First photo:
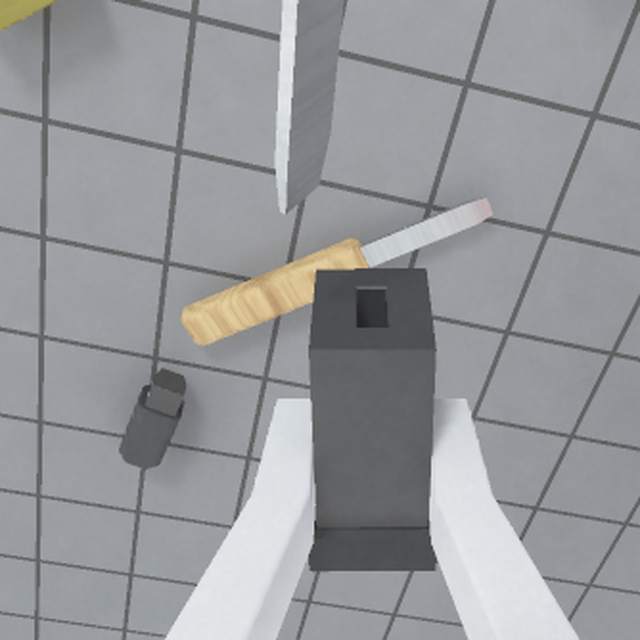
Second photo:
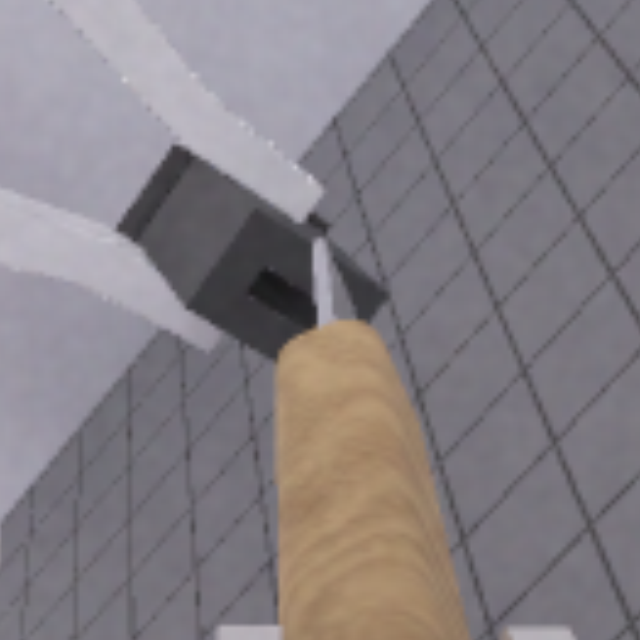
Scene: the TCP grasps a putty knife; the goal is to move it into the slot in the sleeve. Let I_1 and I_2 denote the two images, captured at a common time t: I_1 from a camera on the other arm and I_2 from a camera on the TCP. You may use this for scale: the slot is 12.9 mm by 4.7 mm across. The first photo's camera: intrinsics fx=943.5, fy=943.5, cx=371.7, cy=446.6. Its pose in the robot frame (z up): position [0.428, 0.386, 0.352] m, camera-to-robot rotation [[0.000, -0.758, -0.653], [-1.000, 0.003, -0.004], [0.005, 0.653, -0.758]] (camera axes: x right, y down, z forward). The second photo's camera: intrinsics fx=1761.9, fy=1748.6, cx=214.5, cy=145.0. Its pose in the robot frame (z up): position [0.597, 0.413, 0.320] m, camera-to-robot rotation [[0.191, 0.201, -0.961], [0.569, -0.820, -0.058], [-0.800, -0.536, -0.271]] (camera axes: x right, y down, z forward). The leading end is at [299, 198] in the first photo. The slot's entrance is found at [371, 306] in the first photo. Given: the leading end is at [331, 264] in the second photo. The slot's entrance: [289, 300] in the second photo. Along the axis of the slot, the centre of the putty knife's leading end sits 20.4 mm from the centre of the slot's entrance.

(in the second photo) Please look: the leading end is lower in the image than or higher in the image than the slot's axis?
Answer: higher
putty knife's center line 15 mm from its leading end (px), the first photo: [307, 99]
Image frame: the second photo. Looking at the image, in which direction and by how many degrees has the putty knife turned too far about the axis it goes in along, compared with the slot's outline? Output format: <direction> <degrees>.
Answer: clockwise 31
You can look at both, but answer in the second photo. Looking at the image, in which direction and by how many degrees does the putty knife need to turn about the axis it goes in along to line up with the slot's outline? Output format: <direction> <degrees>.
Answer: counterclockwise 31
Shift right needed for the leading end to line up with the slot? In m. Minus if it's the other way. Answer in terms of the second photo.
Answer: +0.0003
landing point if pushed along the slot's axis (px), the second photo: [288, 222]
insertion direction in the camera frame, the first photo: [0.00, 0.81, 0.59]
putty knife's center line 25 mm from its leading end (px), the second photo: [337, 316]
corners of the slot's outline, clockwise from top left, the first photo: [357, 287], [386, 287], [387, 326], [356, 326]
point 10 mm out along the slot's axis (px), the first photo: [371, 246]
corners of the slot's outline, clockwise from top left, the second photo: [264, 267], [330, 308], [312, 333], [247, 292]
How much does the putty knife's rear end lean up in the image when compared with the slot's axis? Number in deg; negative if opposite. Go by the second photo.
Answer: +3
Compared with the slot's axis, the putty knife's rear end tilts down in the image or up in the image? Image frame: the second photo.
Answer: up
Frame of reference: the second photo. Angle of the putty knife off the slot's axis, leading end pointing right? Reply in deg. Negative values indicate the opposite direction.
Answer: +16
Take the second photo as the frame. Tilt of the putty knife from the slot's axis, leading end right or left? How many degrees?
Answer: 16° right
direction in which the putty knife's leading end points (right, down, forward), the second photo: [0.03, -0.19, 0.98]
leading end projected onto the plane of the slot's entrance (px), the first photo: [305, 330]
